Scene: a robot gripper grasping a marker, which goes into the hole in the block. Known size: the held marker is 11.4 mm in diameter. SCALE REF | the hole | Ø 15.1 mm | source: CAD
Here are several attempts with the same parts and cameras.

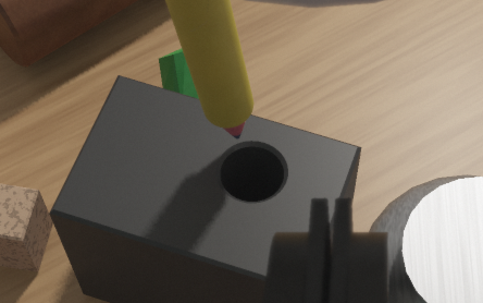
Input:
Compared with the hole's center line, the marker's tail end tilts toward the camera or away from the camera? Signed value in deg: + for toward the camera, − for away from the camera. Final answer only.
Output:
5

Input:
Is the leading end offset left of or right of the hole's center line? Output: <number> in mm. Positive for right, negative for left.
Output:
-3.1

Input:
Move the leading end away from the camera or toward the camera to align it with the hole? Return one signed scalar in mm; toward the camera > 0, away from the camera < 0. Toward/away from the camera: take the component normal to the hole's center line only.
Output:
8.2

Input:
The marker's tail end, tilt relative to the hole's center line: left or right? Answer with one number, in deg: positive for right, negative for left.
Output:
-6

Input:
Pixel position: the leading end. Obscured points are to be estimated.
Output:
[237, 136]

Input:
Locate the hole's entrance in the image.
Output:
[252, 171]

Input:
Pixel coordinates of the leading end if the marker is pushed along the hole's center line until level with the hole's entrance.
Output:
[237, 142]

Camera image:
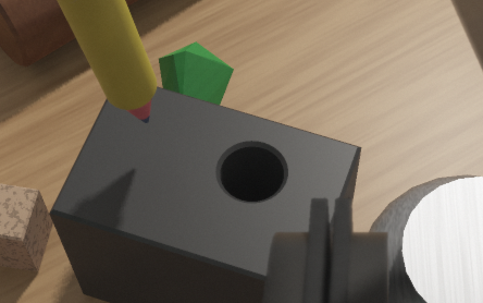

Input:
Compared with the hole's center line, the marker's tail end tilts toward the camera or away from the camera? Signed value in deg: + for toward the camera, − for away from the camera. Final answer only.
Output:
4

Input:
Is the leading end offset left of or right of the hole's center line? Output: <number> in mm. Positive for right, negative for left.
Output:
-22.8

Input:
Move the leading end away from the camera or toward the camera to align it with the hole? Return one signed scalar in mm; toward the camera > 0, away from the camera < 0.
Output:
10.1

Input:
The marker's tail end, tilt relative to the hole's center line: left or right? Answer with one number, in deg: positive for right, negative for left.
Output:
-7

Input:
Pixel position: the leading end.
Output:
[146, 121]

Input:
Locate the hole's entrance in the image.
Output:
[252, 171]

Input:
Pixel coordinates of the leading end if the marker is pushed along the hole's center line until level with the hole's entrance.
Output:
[151, 145]

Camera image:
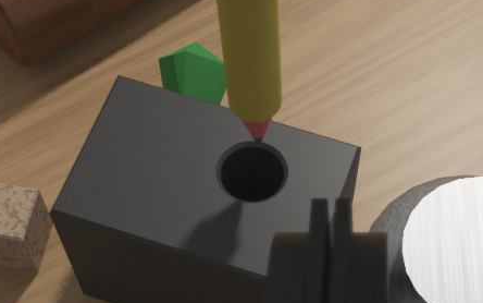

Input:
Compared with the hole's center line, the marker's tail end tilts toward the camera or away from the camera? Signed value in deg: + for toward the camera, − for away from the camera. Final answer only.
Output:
-2

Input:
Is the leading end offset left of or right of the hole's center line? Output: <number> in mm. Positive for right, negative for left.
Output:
1.6

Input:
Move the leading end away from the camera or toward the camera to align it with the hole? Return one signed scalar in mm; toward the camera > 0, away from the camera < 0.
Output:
0.8

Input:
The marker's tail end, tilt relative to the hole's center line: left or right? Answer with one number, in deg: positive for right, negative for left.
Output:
-2

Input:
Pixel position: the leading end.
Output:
[258, 141]

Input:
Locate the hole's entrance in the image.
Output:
[252, 171]

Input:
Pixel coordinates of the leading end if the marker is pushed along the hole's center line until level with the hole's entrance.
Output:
[258, 168]

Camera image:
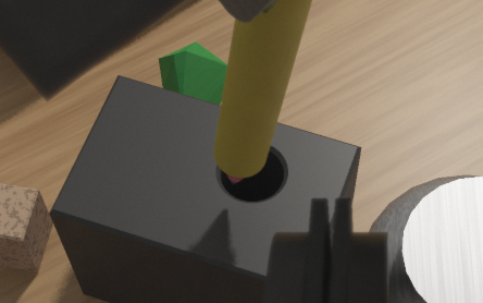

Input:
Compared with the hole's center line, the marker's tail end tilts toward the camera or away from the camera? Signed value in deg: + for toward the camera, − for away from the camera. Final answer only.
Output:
7

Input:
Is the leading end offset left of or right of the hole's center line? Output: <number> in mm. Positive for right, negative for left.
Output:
-4.3

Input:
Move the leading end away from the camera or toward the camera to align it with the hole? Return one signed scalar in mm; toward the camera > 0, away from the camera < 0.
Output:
-6.1

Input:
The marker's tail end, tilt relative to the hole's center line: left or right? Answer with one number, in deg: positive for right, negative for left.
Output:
7

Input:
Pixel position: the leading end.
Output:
[233, 181]

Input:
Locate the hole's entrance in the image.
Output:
[252, 171]

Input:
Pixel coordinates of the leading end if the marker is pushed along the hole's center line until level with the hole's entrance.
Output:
[234, 194]

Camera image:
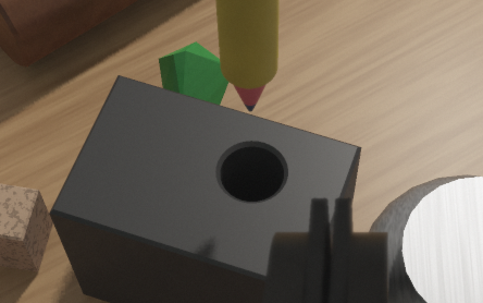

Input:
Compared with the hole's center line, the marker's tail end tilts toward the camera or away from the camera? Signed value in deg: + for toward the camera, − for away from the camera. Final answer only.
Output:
0

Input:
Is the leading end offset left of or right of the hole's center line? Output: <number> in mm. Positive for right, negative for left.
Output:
0.0

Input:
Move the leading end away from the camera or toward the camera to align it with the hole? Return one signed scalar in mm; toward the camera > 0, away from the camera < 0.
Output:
0.0

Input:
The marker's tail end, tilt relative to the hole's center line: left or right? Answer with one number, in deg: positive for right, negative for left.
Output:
0

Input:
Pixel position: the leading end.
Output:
[250, 109]

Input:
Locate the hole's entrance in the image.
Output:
[252, 171]

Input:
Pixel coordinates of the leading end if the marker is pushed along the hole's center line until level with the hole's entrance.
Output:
[252, 171]

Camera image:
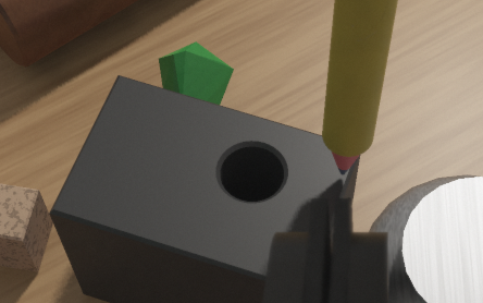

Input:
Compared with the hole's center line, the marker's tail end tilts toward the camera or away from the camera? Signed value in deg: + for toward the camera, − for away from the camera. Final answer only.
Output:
-2

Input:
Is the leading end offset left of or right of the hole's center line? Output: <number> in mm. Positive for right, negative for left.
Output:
21.2

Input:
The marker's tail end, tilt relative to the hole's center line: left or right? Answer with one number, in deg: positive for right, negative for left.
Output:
0

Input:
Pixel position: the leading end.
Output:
[342, 172]

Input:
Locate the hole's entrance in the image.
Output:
[252, 171]

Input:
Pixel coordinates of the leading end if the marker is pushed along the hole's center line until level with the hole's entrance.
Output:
[342, 176]

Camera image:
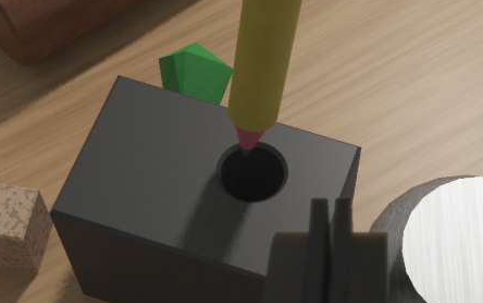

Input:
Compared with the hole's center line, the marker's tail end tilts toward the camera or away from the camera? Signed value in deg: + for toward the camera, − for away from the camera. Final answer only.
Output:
-6

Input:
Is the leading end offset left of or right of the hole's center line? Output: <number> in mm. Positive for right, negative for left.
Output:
-1.4

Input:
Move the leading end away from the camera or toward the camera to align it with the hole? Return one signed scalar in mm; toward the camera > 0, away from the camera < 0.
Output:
4.7

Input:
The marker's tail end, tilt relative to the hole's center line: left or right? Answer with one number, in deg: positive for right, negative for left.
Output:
8

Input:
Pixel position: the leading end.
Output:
[245, 154]

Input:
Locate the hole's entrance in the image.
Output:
[252, 171]

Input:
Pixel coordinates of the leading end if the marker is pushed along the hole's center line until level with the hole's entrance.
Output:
[245, 154]

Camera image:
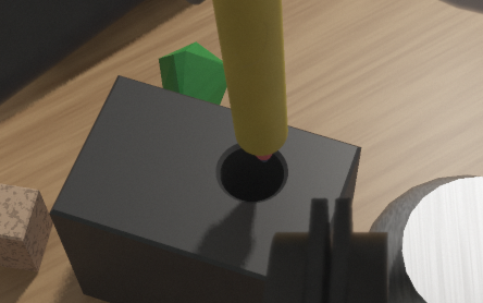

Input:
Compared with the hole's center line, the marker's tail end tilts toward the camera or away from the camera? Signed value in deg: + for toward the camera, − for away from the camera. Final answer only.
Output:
8

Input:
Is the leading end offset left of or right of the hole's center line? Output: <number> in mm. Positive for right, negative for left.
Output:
2.9

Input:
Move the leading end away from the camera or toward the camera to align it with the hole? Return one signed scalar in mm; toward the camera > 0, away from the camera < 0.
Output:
-0.8

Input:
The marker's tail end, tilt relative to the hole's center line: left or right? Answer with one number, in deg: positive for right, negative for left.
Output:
-3

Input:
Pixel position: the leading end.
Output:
[264, 160]

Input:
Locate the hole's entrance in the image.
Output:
[252, 171]

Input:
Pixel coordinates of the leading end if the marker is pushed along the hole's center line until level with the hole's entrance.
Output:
[264, 174]
